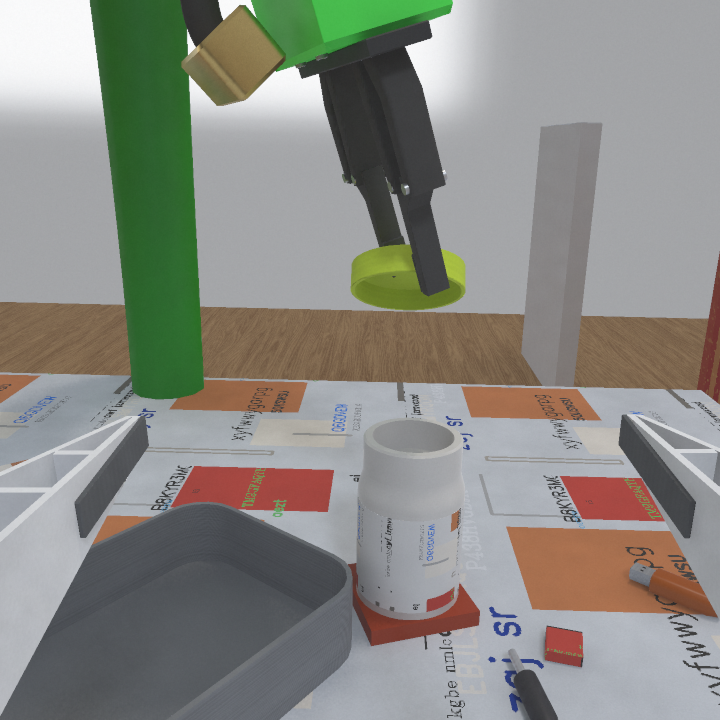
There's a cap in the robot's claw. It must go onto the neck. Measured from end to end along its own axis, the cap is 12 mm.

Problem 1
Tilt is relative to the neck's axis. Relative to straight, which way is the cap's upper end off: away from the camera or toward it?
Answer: Its upper end is off away from the camera.

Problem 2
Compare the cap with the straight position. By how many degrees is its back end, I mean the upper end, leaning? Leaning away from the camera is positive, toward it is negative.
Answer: +31.7°

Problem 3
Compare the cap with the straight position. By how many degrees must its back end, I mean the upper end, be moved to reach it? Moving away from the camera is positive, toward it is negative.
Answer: -31.7°

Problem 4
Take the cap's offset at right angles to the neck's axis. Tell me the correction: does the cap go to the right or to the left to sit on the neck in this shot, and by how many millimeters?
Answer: To the right, 5 millimeters

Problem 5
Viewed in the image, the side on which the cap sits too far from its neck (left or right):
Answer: Left

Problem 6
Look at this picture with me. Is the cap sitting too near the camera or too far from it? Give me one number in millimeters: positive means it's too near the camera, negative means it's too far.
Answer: -6 mm

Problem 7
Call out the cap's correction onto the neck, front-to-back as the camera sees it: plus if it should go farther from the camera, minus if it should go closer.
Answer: -6 mm
